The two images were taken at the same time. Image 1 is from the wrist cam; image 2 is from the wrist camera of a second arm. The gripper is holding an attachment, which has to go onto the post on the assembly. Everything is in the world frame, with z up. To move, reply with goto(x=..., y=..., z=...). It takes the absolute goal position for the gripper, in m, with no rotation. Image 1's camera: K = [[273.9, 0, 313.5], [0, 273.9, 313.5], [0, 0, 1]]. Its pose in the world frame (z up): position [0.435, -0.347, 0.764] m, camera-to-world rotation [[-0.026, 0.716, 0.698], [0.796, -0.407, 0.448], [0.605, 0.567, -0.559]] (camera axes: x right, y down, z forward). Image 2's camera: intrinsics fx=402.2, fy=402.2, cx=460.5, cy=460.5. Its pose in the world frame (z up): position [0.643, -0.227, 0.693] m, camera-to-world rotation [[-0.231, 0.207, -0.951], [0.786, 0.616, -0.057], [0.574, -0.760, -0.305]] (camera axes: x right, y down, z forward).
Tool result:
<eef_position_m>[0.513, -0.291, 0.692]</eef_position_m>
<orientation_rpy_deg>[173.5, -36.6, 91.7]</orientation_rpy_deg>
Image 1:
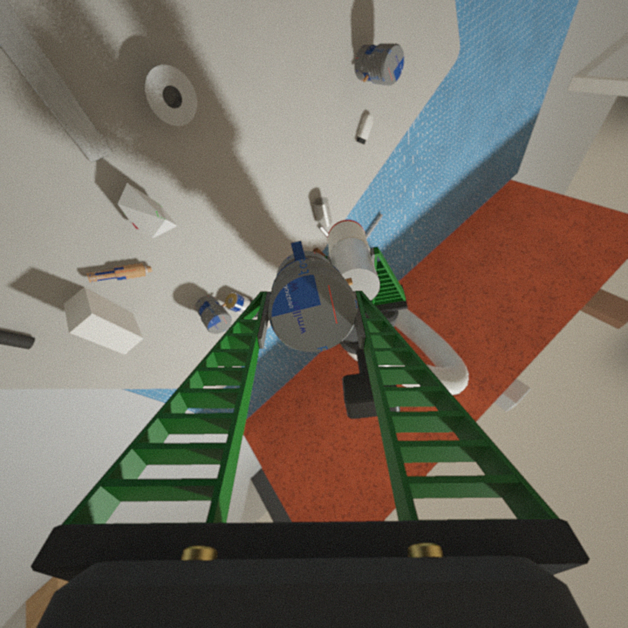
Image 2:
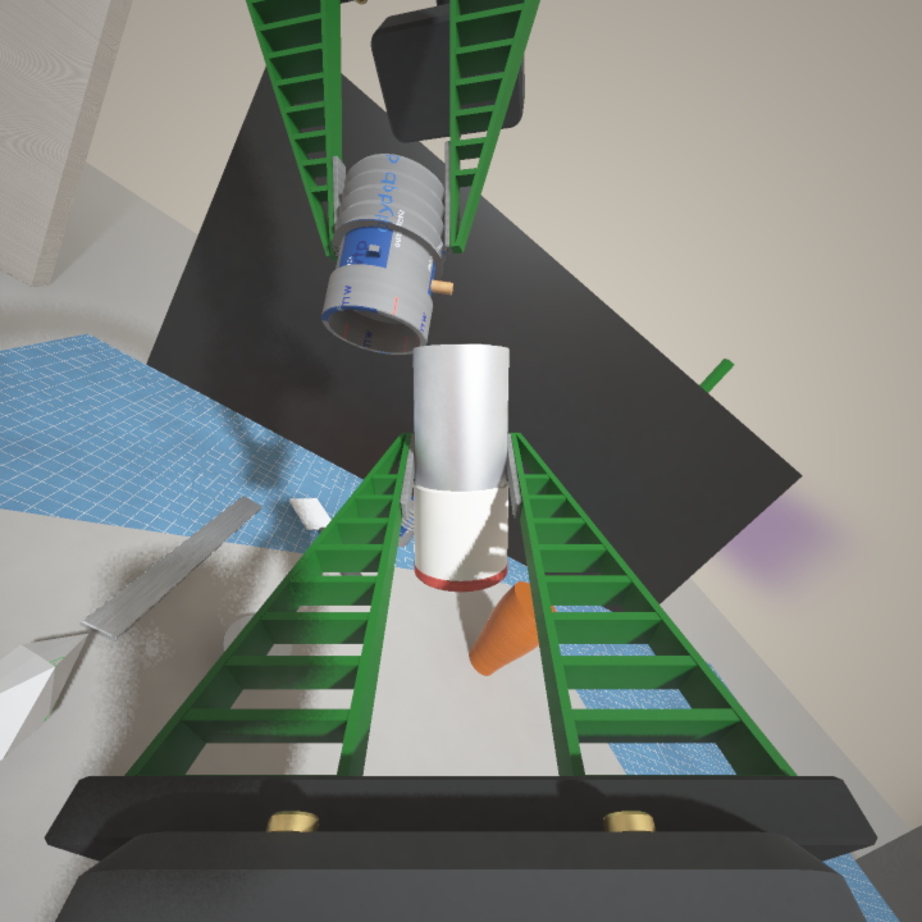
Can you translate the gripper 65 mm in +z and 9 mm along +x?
goto(x=0.522, y=-0.291, z=0.757)
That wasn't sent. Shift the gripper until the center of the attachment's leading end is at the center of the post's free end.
goto(x=0.522, y=-0.264, z=0.705)
